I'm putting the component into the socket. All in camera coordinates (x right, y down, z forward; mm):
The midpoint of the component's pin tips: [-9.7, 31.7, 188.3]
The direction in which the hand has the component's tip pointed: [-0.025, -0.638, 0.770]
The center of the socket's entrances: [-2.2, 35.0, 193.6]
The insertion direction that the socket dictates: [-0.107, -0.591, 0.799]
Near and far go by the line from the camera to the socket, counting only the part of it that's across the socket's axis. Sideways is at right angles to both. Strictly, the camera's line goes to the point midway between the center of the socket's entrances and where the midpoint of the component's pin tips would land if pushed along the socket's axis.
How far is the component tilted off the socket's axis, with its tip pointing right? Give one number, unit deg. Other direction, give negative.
+5
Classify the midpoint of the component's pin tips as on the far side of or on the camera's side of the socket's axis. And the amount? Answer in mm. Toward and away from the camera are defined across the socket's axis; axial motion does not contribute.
Camera's side, 6.3 mm
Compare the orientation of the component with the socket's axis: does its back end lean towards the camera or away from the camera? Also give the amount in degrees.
Away, 3°
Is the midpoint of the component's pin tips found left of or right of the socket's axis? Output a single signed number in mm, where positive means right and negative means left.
-7.4
